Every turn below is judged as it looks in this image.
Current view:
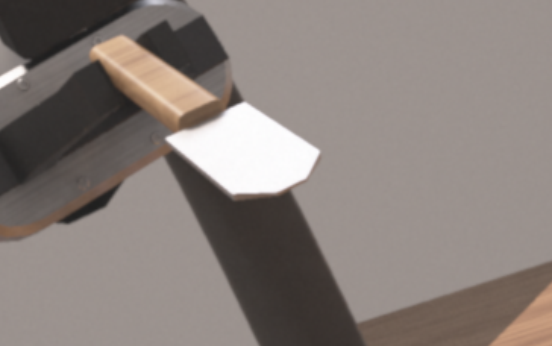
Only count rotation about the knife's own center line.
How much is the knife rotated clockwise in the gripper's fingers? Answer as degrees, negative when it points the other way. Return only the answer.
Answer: 6

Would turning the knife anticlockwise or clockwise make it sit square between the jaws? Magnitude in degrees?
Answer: Anticlockwise, 6 degrees
